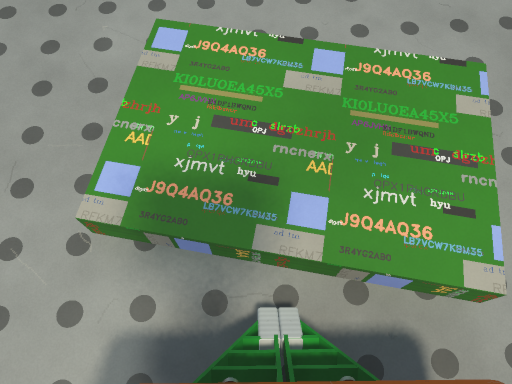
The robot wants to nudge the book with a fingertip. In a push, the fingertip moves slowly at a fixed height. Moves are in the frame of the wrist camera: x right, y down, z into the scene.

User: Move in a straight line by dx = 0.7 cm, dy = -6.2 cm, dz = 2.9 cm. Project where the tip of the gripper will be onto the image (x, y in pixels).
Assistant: (289, 173)

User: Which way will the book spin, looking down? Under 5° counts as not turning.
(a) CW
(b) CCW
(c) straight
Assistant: c
